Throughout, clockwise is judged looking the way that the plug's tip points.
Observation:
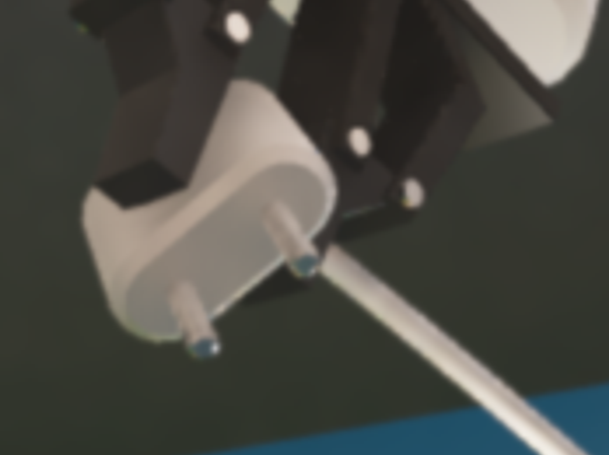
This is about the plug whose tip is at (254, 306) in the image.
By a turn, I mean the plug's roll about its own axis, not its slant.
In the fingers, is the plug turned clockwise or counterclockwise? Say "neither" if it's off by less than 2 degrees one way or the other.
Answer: Counterclockwise

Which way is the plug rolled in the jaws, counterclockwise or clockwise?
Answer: Counterclockwise

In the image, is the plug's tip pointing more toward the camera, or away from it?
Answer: Toward
